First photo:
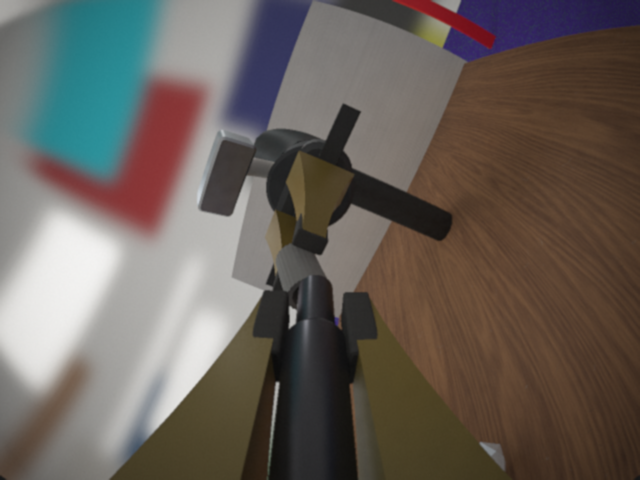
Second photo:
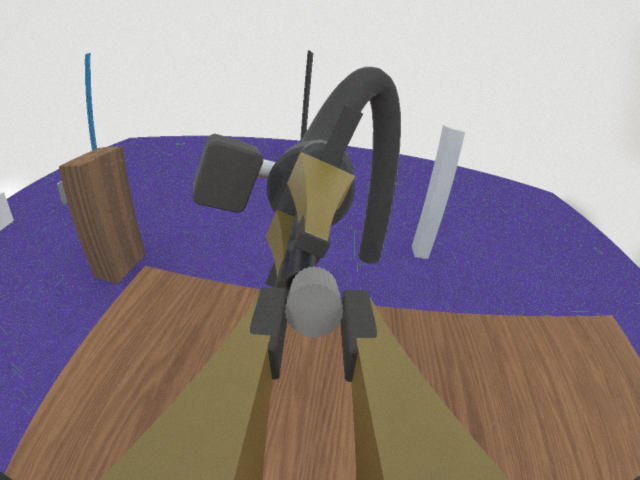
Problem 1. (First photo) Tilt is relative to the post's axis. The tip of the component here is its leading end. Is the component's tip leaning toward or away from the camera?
It's leaning away from the camera.

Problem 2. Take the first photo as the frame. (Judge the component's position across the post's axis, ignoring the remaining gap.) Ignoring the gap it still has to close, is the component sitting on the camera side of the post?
No

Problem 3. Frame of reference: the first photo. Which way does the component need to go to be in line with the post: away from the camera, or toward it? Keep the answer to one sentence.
It needs to go toward the camera.

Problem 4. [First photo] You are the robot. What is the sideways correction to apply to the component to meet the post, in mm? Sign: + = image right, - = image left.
+2.0 mm

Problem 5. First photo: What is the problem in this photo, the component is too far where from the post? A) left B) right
A

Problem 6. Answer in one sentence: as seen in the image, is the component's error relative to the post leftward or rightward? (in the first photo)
Its error is leftward.

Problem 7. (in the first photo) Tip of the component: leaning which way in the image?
Right
